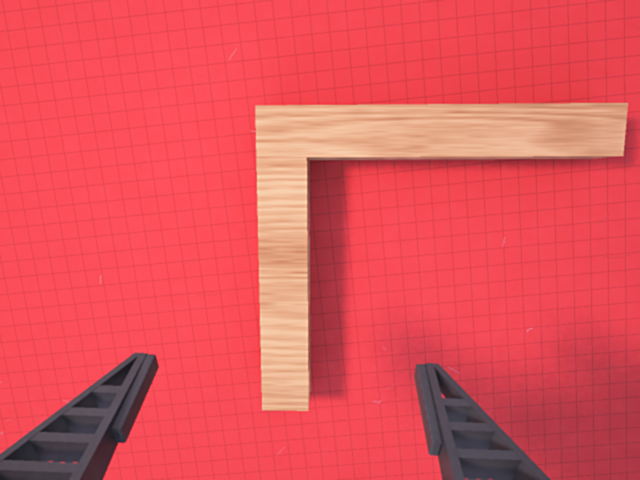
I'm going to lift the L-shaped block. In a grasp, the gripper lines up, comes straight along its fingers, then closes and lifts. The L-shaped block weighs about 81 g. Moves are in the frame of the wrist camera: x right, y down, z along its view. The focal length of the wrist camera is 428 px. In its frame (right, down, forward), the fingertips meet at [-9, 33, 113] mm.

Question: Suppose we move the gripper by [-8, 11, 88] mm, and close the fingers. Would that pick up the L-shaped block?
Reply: Yes.

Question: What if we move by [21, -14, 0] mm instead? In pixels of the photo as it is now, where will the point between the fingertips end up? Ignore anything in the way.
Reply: [366, 313]

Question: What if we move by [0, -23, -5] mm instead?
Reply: [284, 280]

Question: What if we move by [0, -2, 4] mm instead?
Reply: [286, 353]

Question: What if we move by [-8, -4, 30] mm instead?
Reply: [269, 325]

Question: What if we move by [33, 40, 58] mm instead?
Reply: [378, 423]

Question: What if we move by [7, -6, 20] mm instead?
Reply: [313, 326]

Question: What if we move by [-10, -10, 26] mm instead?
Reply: [261, 311]
